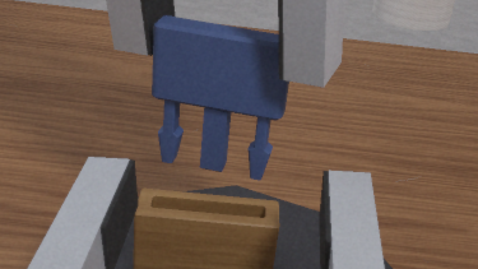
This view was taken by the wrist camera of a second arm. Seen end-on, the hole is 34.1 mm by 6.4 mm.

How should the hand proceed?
Roll the gripped piece 10° counterclockwise, as seen from its rear end. Shift the gripped piece 5.5 mm closer to the camera. Then slide it straight in.
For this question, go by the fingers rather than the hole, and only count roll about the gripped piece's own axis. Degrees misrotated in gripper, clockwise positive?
-13°
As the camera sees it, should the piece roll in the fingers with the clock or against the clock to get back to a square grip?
with the clock
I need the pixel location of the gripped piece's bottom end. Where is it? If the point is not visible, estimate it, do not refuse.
[213, 166]
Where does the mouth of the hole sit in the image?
[208, 206]
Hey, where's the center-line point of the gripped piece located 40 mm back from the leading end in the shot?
[224, 37]
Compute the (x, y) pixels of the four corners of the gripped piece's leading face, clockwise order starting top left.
[167, 152], [264, 171], [260, 180], [161, 161]
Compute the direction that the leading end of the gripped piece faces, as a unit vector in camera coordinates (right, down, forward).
[-0.11, 0.86, 0.49]
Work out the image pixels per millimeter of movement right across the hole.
3.4
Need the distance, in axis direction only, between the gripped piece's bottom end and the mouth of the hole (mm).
10.9 mm
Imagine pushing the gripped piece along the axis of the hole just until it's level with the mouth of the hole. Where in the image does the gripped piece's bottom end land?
[210, 197]
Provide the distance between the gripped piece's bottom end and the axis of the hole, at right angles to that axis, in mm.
5.5 mm
